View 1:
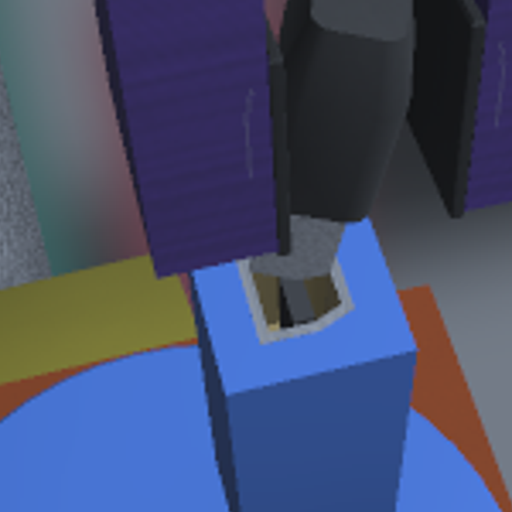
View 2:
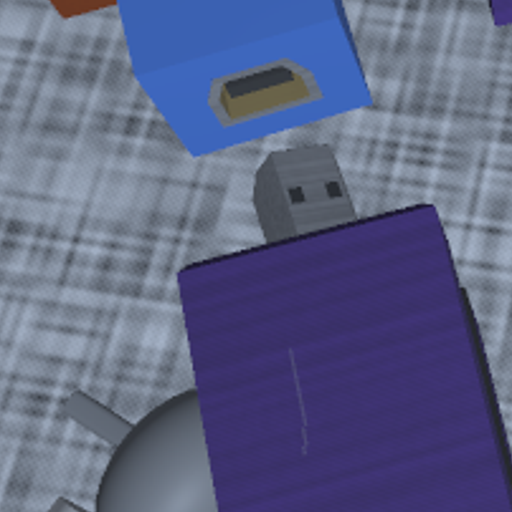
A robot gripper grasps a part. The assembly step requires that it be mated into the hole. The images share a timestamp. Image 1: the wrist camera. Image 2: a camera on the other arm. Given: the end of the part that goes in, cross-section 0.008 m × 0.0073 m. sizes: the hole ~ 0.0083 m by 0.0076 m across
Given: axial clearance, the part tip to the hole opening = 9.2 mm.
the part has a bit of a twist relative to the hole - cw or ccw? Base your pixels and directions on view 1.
cw

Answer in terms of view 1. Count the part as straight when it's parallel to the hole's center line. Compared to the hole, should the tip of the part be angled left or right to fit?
Right.

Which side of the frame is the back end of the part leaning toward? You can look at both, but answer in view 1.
Right

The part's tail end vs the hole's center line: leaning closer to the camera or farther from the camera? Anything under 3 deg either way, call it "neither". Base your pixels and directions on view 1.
neither

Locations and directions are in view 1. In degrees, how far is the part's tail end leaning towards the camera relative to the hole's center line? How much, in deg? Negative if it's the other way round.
2

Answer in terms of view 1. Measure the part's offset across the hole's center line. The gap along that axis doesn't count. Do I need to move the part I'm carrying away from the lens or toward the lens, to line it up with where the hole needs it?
I need to move it away from the lens.

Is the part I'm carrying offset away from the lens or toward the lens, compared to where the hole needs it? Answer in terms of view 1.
It's offset toward the lens.
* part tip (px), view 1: [293, 243]
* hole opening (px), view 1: [296, 289]
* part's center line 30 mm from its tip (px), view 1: [357, 14]
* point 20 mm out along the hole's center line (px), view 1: [293, 158]
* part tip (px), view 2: [295, 169]
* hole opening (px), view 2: [262, 91]
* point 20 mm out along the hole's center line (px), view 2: [310, 269]
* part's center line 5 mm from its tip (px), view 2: [309, 209]
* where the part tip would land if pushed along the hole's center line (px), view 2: [273, 90]
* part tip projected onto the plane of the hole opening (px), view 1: [294, 299]
